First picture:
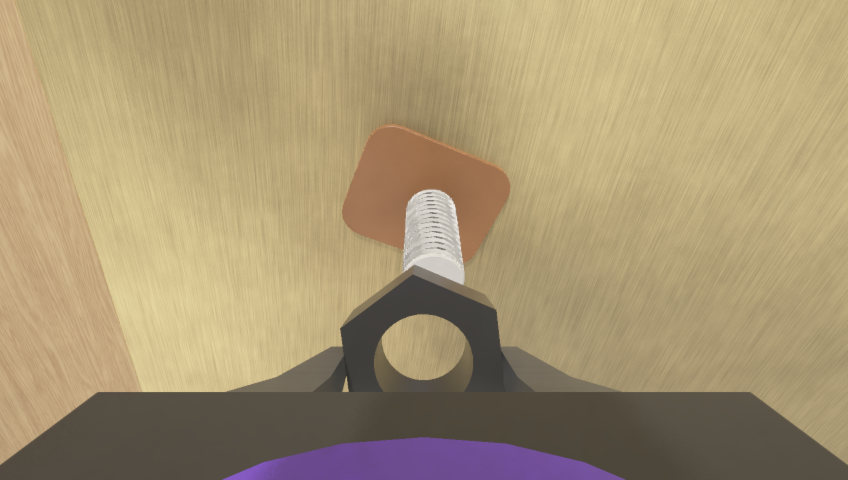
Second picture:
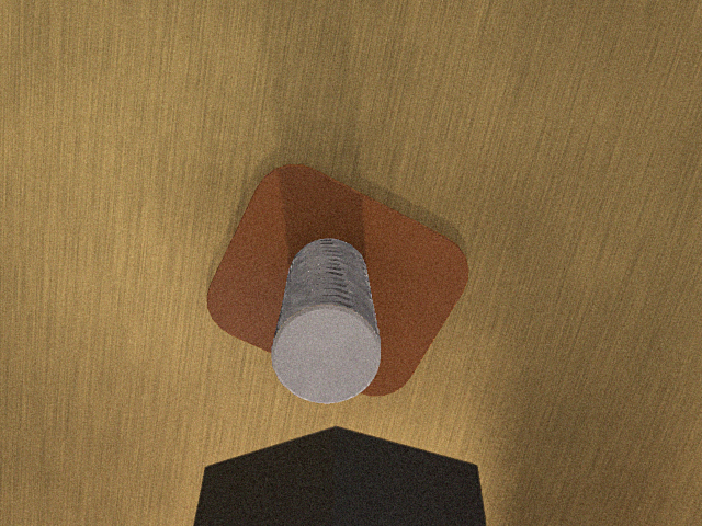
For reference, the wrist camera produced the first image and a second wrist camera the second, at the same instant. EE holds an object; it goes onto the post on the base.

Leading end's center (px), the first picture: [423, 339]
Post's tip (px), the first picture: [433, 281]
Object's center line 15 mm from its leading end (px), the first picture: [423, 356]
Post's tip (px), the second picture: [326, 357]
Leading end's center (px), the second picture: [343, 496]
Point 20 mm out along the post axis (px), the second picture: [325, 408]
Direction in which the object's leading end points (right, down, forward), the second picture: [0.01, -0.71, 0.70]
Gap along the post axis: 0.036 m
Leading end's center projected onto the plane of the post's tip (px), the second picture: [341, 382]
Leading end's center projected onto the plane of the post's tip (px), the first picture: [423, 268]
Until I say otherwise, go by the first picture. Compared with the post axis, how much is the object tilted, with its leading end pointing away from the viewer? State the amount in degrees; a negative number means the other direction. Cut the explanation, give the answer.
28
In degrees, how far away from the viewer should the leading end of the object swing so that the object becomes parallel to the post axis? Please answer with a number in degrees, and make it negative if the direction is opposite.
-28
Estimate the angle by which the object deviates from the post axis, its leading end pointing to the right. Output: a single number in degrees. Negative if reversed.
0
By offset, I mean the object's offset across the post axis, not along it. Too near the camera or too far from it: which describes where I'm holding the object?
Too near the camera.
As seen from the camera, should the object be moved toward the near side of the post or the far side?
far
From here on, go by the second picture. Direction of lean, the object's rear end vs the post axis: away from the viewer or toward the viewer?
Away
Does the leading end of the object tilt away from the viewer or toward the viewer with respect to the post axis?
Toward
